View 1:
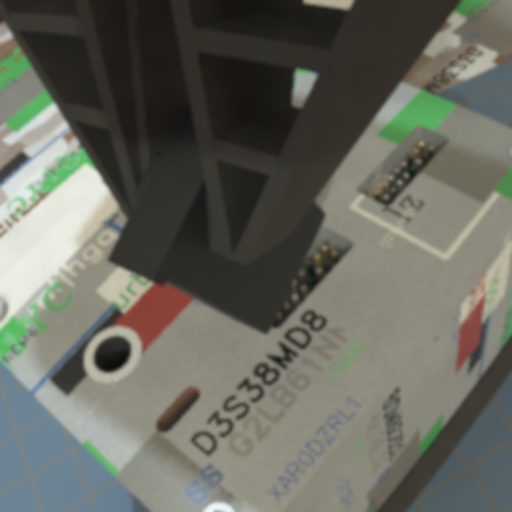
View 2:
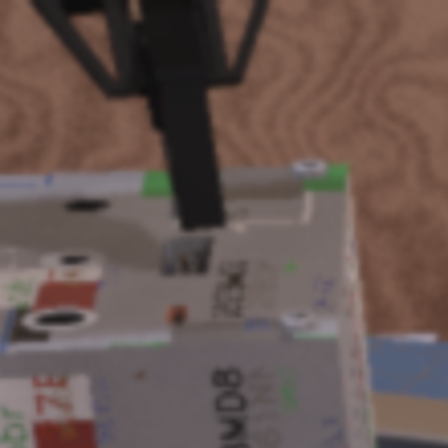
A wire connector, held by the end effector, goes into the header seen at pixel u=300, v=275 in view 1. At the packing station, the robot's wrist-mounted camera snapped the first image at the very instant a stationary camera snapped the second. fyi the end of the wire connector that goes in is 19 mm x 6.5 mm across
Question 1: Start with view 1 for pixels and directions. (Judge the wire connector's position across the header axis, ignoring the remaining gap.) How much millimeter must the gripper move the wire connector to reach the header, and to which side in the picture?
3 mm to the right
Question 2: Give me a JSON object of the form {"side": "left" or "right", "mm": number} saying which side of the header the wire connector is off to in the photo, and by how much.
{"side": "left", "mm": 3}
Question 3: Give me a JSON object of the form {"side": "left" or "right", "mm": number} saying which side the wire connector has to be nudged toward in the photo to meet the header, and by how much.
{"side": "right", "mm": 3}
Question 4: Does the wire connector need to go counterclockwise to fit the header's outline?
No
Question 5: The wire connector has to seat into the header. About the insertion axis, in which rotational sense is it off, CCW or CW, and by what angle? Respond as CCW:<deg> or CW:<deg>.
CCW:8
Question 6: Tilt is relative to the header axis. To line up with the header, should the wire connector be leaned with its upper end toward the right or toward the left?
Its upper end should be leaned toward the right.
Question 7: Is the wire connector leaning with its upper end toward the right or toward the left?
Its upper end is leaning toward the left.
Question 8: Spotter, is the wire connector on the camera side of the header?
Yes
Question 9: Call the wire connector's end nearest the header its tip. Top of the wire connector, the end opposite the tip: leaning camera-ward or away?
Camera-ward
